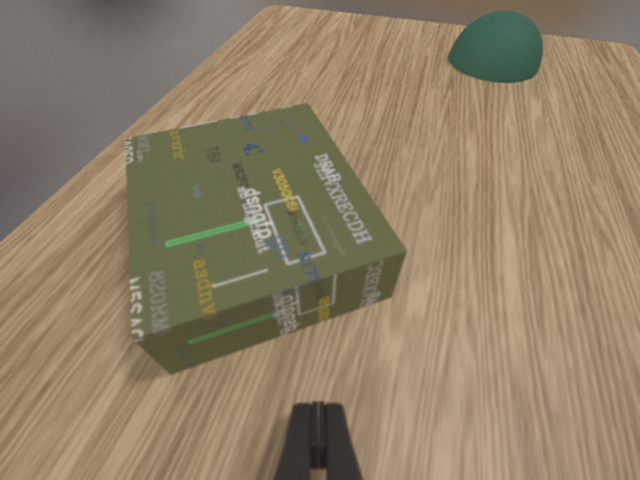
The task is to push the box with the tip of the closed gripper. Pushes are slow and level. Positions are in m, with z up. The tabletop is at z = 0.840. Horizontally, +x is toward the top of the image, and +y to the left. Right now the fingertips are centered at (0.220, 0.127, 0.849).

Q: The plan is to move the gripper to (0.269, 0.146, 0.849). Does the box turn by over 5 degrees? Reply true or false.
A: false

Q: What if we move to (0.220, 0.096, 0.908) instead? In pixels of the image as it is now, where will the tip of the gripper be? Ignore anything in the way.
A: (501, 331)

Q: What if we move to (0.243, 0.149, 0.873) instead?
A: (246, 307)

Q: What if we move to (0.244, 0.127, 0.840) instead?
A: (319, 345)

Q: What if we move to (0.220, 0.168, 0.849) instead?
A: (186, 411)
